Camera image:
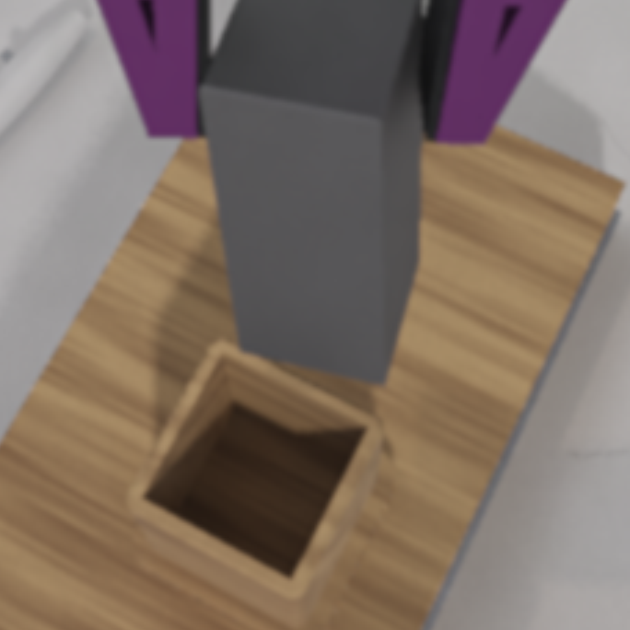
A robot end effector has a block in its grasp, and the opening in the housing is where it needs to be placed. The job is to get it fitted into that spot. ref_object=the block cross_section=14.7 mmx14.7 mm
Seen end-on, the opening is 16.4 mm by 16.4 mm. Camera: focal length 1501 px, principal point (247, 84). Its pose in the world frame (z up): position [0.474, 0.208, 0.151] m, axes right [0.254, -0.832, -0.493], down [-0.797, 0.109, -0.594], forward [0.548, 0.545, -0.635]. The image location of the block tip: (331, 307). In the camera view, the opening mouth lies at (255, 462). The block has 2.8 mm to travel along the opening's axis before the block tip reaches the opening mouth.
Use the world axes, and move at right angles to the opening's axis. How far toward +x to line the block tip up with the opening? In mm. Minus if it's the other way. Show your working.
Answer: Move to the right ≈ -8.6 mm, along [0.30, -0.85, -0.44]
Move away from the viewer ≈ -14.2 mm, along [0.94, 0.20, 0.27]
x: -8.6 × 0.3 + -14.2 × 0.94 = -15.9 mm
Answer: -15.9
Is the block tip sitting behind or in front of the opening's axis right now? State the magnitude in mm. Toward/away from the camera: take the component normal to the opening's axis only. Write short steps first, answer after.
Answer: Tip at (331, 307), opening at (255, 462)
Gap along the axis ≈ 2.8 mm
Pushed straight in, it lands at (331, 316)
Its miss has a component of 139.9 px away from the viewer
Scale that way ≈ 9.87 px/mm
Offset = 139.9 / 9.87 = 14.2 mm
Answer: behind, 14.2 mm
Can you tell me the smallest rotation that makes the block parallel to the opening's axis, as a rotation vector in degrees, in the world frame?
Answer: [5, -11, -6]
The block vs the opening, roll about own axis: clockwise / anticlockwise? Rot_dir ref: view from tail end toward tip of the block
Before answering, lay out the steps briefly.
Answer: Across its tip, its midline runs from (261, 292) to (403, 323)
Matched to the opening, that would run from (267, 280) to (397, 336)
So it's rolled about 12° anticlockwise
Answer: anticlockwise
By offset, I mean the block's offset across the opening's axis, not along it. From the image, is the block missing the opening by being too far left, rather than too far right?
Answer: No
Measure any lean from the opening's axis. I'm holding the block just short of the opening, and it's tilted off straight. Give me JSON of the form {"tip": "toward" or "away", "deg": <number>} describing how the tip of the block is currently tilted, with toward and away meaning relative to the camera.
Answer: {"tip": "toward", "deg": 14}
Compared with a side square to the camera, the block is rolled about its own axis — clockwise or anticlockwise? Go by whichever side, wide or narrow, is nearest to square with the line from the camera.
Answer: clockwise
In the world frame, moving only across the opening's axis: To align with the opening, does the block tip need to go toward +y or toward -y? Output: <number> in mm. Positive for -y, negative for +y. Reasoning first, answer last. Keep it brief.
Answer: Move to the right ≈ -8.6 mm, along [0.30, -0.85, -0.44]
Move away from the viewer ≈ -14.2 mm, along [0.94, 0.20, 0.27]
y: -8.6 × -0.85 + -14.2 × 0.2 = 4.5 mm
Answer: -4.5
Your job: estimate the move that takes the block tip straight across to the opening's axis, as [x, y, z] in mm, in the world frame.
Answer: [-15.9, 4.4, -0.1]
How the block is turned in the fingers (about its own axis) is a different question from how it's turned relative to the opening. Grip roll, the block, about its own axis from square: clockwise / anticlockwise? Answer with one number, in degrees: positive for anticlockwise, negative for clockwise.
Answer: -17
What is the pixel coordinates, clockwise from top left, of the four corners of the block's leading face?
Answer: (282, 234), (419, 263), (385, 387), (239, 353)
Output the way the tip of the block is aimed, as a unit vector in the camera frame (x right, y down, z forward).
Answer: [0.08, 0.65, 0.76]
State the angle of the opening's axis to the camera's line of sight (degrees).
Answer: 13 degrees
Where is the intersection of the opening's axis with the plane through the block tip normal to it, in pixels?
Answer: (254, 455)
